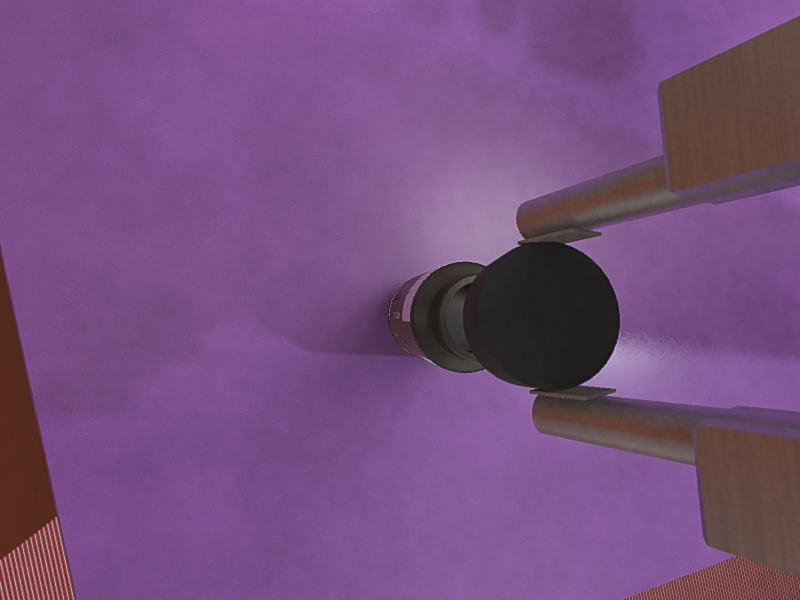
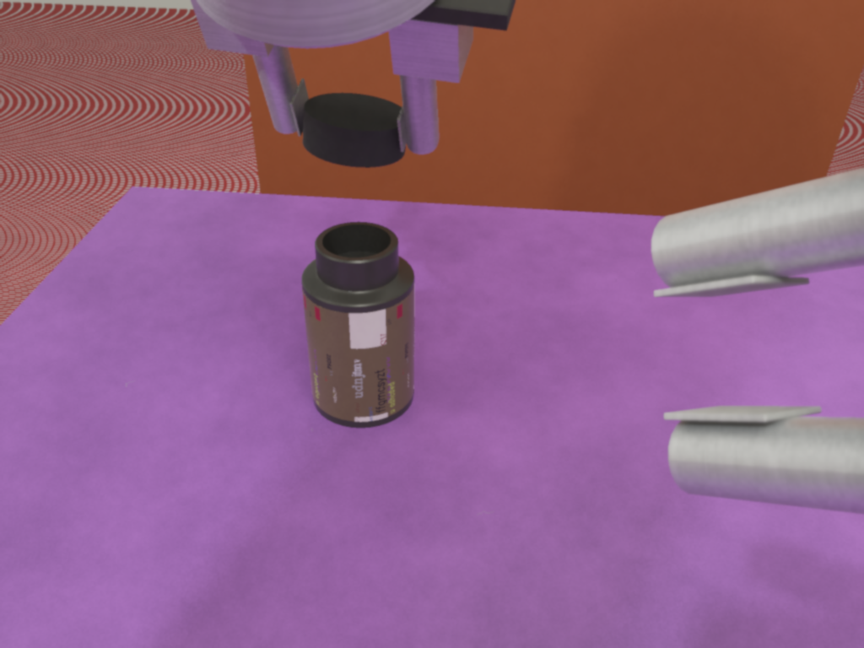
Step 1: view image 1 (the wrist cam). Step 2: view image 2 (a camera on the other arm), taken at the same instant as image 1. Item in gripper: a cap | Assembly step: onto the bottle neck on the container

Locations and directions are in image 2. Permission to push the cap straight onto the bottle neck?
Not yet. Swing the cap's back end 6.8° to the left, pivoting on its leading end. Shift the cap 1 mm to the left and 1 mm nearer to the camera. Then guide it straight on.
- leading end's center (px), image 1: (527,318)
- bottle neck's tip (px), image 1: (481,317)
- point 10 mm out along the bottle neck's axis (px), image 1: (491,317)
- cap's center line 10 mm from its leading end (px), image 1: (543,315)
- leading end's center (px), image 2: (354,146)
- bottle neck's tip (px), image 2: (356,240)
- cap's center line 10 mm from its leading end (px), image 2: (356,121)
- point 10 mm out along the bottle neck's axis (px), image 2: (355,218)
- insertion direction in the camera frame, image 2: [-0.02, 0.82, 0.58]
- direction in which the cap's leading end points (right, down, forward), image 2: [-0.13, 0.82, 0.56]
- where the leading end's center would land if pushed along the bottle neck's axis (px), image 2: (358,238)
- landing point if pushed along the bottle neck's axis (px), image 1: (477,317)
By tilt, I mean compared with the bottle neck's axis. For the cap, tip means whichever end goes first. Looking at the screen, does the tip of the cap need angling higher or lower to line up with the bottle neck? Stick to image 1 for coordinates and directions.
Higher
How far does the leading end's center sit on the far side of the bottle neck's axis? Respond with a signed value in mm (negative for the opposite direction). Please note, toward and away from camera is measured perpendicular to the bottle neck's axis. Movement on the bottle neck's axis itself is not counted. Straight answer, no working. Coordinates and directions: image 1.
-1
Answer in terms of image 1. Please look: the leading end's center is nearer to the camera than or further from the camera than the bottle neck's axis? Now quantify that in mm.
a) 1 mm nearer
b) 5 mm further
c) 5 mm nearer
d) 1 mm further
a
